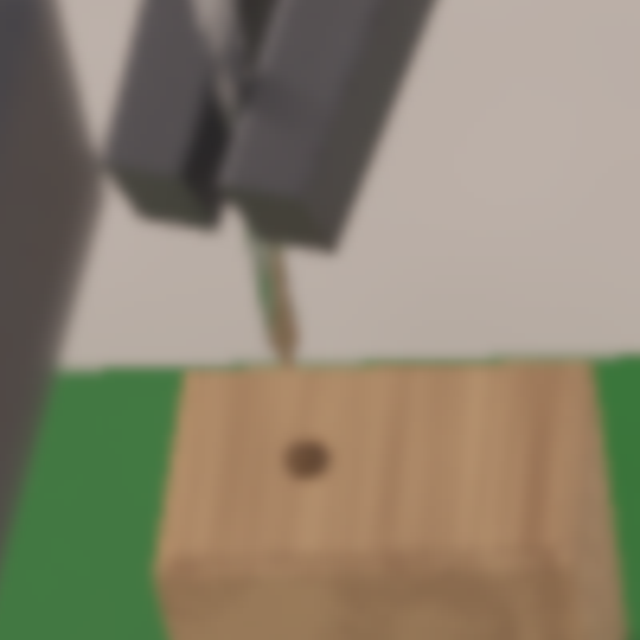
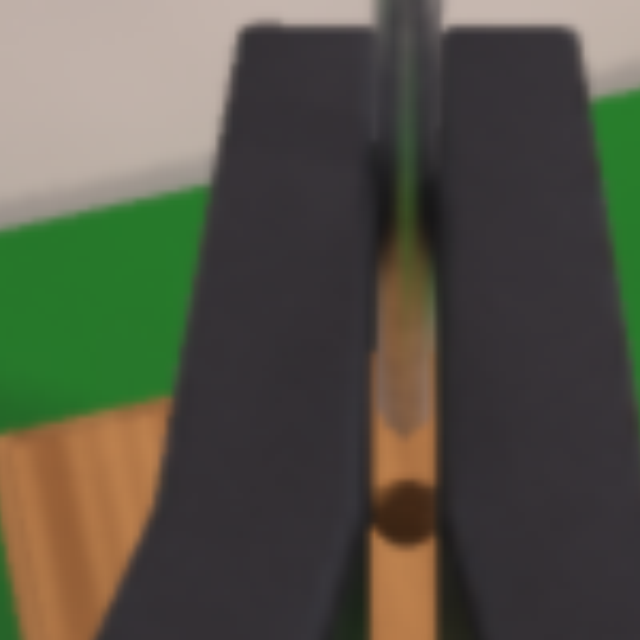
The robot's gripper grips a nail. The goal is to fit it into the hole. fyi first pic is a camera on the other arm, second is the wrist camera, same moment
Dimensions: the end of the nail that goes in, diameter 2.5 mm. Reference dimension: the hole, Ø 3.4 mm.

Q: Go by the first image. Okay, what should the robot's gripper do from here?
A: It's lined up and straight, so push it straight in.
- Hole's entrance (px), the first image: [308, 458]
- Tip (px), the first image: [290, 368]
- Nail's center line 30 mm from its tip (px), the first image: [232, 92]
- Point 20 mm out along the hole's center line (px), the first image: [272, 287]
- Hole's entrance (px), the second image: [404, 511]
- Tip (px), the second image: [404, 435]
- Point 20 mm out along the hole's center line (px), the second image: [406, 361]
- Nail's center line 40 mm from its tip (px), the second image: [408, 53]
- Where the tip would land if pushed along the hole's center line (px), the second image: [404, 512]
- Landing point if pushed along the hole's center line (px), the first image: [308, 458]
